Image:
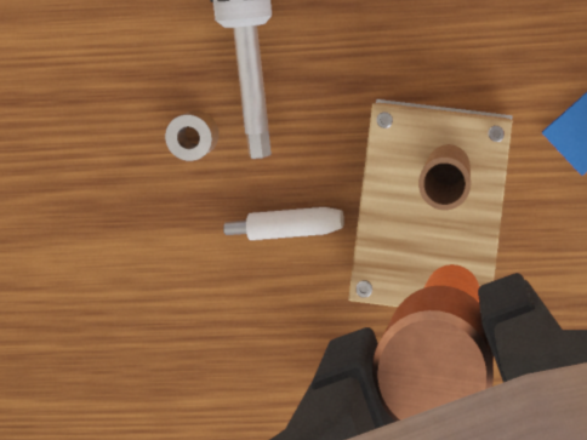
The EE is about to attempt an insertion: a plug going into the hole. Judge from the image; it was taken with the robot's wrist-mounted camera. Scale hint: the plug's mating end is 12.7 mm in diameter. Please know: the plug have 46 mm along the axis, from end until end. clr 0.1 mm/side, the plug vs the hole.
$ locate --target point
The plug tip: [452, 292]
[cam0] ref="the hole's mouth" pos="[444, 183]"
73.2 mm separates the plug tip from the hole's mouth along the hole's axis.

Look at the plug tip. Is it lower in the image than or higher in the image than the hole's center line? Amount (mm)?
12.5 mm lower
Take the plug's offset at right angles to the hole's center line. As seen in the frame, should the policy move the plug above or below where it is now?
Above
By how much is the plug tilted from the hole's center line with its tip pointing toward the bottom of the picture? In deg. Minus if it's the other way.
+1.3
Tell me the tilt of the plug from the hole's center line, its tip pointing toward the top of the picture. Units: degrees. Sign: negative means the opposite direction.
-1.3
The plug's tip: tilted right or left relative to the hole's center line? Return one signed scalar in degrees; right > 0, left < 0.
+2.6
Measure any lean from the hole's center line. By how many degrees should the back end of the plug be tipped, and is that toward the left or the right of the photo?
2.6°, toward the right.
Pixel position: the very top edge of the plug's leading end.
[452, 264]
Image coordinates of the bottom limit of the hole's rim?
[444, 204]
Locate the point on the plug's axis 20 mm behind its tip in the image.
[445, 321]
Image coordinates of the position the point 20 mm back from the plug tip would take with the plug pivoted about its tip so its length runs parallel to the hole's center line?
[450, 323]
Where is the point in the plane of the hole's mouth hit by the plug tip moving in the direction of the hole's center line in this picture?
[457, 224]
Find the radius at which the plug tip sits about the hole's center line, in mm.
13.1
